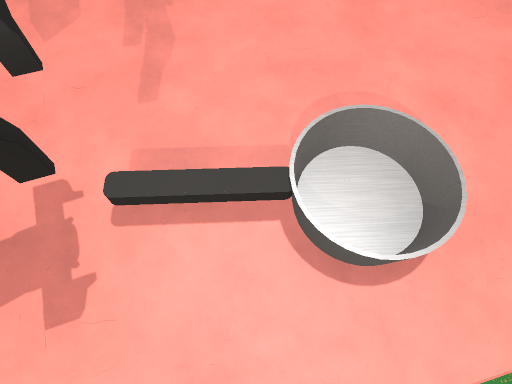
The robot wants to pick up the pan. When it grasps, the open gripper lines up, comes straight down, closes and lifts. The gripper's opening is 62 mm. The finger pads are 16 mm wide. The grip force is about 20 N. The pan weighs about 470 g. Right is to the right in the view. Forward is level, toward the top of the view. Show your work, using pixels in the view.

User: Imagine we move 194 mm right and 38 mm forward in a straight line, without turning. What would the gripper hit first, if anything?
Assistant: Path of the gripper's tip: (32, 117) to (400, 69)
Height above the table: 132 mm to 132 mm
Nothing is in the way.
Answer: Nothing
